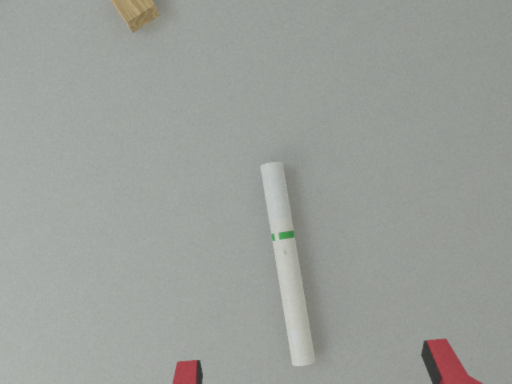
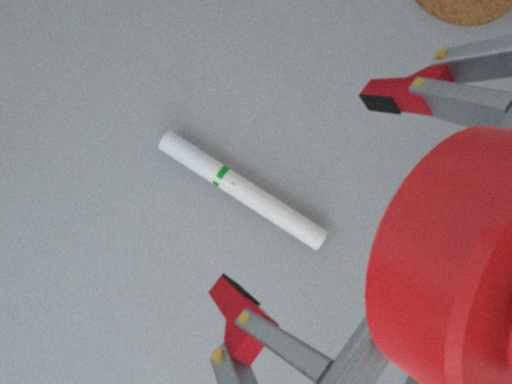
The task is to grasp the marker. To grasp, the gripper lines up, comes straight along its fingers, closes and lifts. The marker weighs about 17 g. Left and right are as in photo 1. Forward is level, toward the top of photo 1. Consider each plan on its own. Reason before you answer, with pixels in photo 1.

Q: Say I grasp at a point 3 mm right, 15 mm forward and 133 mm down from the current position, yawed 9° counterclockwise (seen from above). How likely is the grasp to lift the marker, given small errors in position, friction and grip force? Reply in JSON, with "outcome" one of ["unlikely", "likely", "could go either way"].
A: Open fingertips: [228, 308] and [360, 275]
Their height above the table: 8 mm
Way in: clear.
The fingers overlap it by 14 mm from their tips.
Width at the pads: 15 mm
Once gripped, the pads press on it head-on.
Weight: about 17 g
Center of mass: [287, 260]
The pads can hold that.
Answer: {"outcome": "likely"}

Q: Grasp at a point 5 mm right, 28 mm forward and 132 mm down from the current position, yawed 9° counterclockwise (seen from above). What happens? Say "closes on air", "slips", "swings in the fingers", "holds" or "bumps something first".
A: Open fingertips: [230, 290] and [362, 257]
Their height above the table: 9 mm
Way in: clear.
The fingers overlap it by 13 mm from their tips.
Width at the pads: 15 mm
Once gripped, the pads press on it head-on.
Weight: about 17 g
Center of mass: [287, 260]
The pads can hold that.
Answer: holds
